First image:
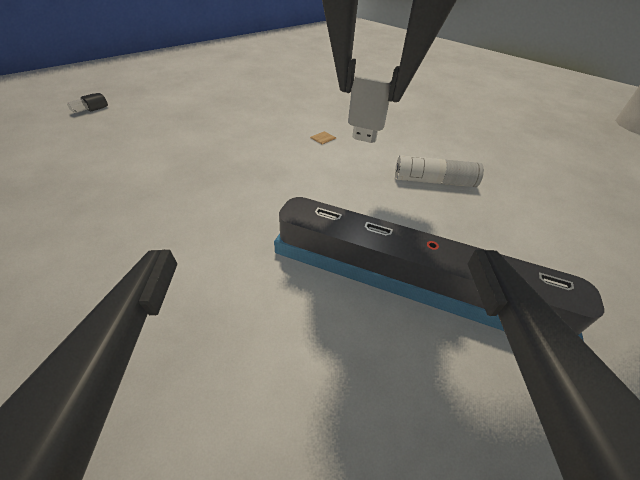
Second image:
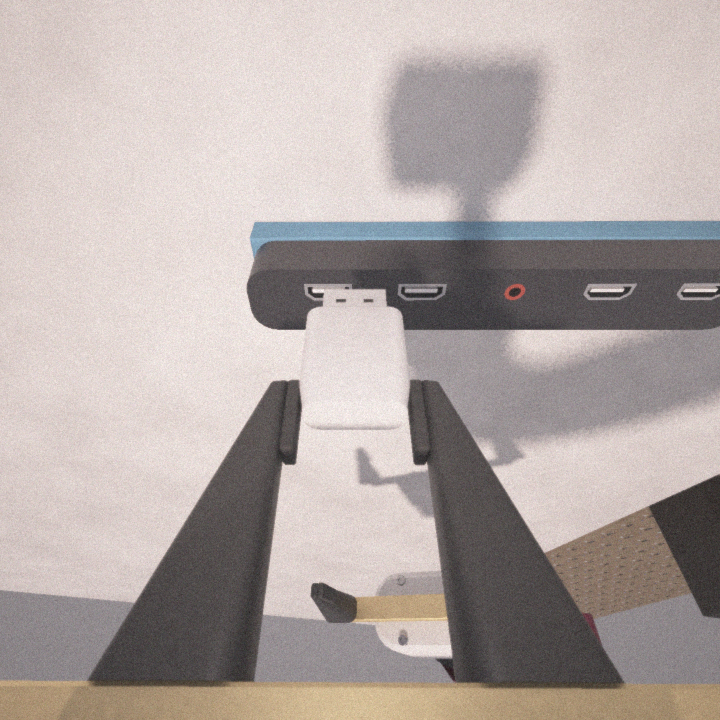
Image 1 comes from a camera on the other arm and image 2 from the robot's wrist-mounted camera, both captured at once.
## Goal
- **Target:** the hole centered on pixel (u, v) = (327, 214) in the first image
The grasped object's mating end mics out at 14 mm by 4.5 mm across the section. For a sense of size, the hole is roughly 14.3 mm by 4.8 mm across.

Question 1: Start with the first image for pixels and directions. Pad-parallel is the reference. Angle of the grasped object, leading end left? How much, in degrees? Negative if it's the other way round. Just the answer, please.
0

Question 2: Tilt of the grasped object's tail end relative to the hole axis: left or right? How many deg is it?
0 degrees

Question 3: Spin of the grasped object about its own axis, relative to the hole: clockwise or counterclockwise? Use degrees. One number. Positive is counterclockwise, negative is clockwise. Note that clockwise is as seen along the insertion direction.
0

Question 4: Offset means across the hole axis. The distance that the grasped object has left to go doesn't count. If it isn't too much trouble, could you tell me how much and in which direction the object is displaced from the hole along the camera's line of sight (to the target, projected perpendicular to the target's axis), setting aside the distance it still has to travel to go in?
25.0 mm away from the camera
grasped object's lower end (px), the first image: (363, 139)
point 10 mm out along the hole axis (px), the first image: (328, 201)
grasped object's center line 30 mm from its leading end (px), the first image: (371, 86)
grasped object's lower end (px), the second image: (354, 296)
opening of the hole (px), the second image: (328, 292)
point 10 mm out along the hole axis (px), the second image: (327, 310)
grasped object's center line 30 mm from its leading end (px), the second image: (354, 398)
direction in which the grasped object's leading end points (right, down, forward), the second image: [0.00, -0.74, 0.67]
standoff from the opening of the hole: 38.9 mm
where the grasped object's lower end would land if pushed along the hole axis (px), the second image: (354, 215)
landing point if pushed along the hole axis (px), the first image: (355, 193)

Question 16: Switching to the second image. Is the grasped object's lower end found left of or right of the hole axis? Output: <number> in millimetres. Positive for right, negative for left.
7.3

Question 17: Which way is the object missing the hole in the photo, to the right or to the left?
It's missing it to the right.
